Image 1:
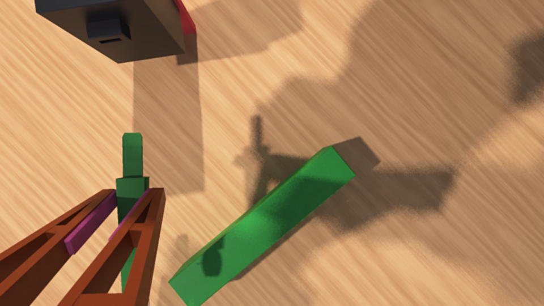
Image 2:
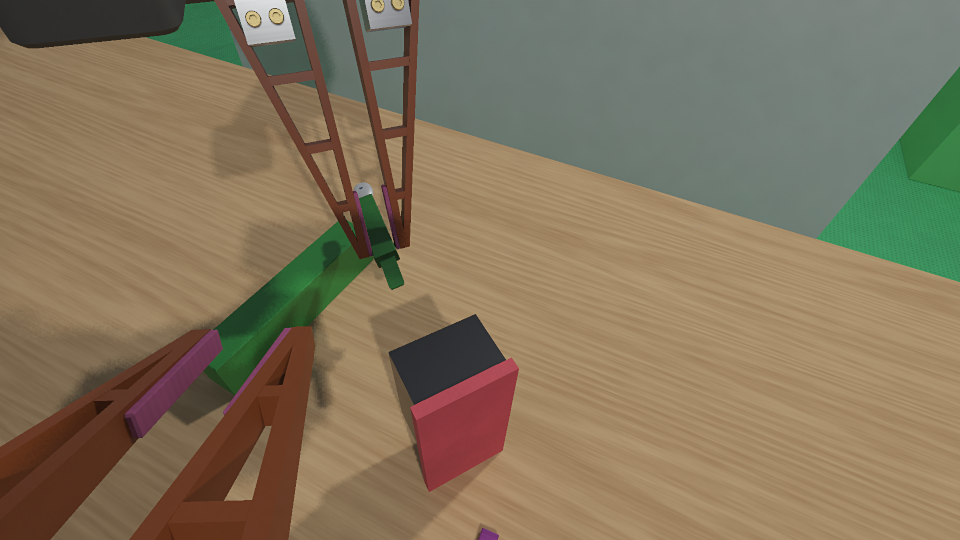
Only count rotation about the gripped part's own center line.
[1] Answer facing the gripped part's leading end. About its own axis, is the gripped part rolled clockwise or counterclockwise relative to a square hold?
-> counterclockwise
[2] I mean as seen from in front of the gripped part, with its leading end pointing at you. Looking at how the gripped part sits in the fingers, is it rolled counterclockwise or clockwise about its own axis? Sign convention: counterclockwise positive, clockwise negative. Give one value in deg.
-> 12
